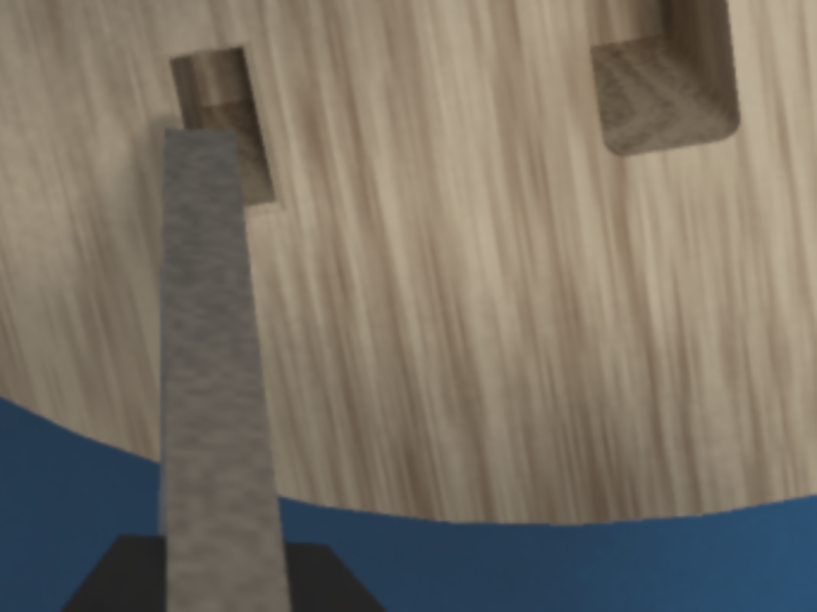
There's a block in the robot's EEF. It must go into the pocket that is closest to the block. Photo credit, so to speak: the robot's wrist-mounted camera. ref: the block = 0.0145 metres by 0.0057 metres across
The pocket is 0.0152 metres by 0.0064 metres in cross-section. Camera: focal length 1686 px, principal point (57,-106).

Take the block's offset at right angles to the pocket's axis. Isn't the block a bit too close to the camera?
No
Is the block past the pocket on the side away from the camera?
Yes
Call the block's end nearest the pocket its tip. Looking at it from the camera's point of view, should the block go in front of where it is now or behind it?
front
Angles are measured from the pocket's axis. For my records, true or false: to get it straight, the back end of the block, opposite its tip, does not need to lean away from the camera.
False
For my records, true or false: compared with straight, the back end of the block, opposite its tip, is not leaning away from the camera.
True
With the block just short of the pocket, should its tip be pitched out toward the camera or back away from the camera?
Out toward the camera
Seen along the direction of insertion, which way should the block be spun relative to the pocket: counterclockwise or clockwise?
It should be spun counterclockwise.
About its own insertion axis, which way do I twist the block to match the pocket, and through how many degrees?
Counterclockwise, through 13 degrees.
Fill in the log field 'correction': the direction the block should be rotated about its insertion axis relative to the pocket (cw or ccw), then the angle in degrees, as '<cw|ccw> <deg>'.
ccw 13
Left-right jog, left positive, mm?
-2.4 mm
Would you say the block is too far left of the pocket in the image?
Yes
